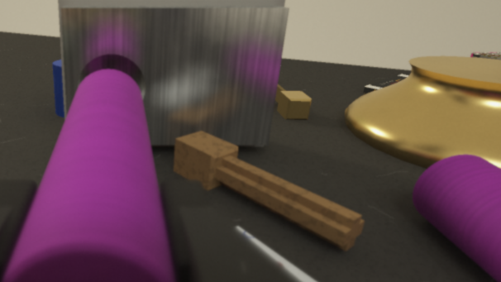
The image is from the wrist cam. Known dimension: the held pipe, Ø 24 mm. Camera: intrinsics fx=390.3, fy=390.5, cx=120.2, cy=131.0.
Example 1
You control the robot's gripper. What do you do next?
It's lined up and straight, so push it straight in.
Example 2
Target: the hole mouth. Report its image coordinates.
x=111, y=87
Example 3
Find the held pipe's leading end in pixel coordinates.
x=108, y=102
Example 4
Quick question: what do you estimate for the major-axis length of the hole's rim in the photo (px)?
68 px
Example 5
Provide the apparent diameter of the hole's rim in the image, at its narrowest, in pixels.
65 px
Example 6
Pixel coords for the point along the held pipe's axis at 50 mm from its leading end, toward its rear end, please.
x=102, y=166
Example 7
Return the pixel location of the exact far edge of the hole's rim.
x=108, y=119
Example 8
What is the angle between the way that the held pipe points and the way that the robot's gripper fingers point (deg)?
0°
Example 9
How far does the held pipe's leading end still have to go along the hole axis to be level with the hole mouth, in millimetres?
21.1 mm
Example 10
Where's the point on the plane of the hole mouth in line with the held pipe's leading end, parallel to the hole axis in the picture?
x=110, y=86
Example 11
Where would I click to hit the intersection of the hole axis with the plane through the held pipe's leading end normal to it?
x=110, y=104
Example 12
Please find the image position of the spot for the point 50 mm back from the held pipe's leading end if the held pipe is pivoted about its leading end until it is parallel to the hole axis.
x=102, y=167
